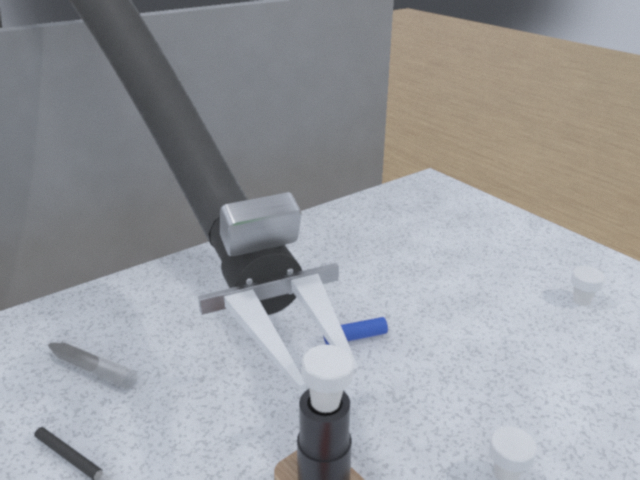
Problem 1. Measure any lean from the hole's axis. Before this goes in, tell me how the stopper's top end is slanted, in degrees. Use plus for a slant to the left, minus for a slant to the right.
-2°
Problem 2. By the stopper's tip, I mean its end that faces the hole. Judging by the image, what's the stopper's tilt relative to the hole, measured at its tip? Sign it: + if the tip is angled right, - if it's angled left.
-2°
